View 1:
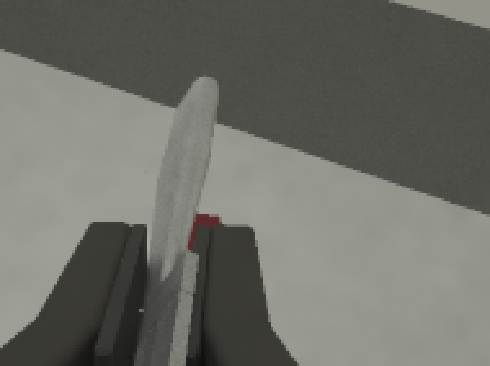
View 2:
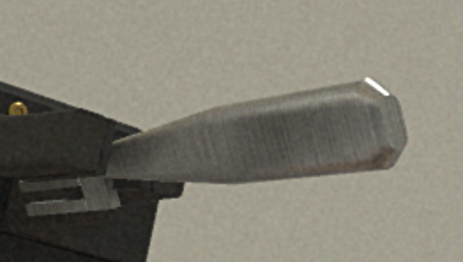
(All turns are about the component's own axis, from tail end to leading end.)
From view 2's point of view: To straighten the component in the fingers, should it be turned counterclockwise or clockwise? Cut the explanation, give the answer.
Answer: Clockwise
